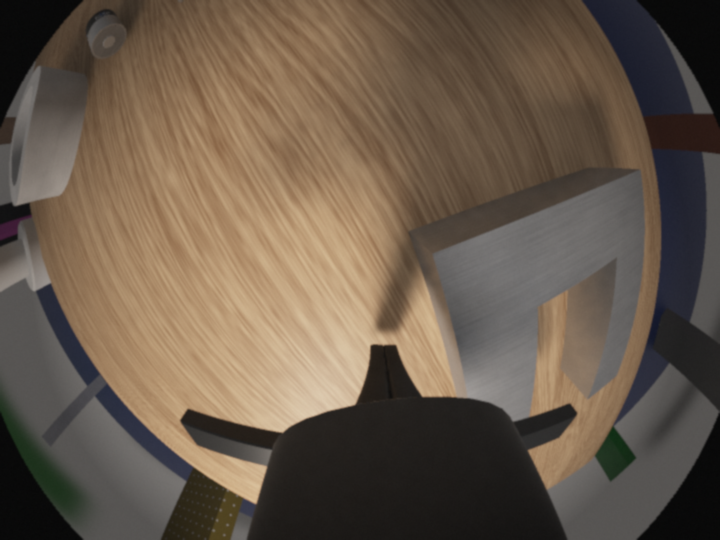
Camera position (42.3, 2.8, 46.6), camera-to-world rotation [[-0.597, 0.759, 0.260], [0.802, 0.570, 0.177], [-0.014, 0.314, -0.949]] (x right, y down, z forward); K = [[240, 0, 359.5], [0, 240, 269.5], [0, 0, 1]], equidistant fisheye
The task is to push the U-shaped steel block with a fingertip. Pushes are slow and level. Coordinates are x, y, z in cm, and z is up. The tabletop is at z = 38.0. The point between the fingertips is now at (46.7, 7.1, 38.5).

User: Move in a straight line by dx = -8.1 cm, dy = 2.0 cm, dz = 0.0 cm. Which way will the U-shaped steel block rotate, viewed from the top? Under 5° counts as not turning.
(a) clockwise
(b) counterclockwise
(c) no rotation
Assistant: a

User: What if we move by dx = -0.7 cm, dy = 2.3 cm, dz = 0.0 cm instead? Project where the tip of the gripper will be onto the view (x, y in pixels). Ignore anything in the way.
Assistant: (432, 360)

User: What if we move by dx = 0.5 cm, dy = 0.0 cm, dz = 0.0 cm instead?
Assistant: (375, 355)
